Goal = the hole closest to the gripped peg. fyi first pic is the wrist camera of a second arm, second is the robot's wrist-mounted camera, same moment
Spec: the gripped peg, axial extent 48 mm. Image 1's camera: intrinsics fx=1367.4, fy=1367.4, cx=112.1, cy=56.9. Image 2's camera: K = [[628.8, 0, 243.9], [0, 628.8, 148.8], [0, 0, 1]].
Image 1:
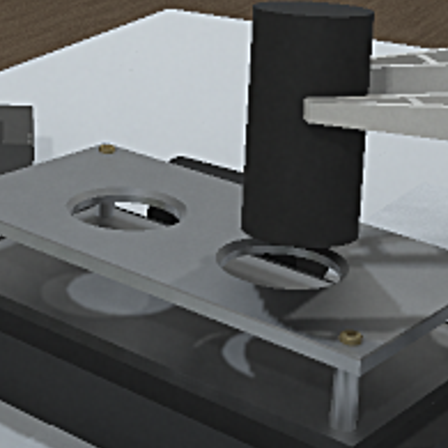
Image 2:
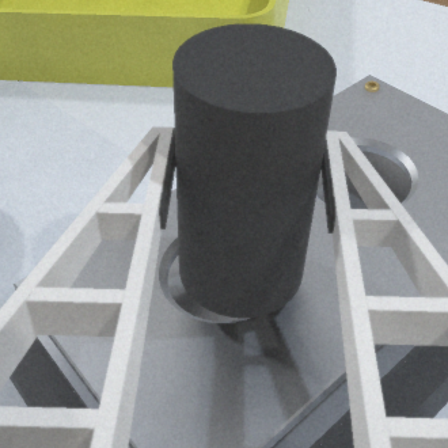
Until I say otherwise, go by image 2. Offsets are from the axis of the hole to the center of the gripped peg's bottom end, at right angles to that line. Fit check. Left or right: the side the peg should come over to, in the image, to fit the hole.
Left
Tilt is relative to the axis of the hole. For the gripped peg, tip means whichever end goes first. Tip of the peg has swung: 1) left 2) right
1
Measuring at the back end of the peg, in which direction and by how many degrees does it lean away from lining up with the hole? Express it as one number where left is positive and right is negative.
-5.0°
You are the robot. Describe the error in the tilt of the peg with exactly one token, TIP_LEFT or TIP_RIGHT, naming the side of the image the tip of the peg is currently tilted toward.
TIP_LEFT
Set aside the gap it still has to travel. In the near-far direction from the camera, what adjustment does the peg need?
Move it farther from the camera.
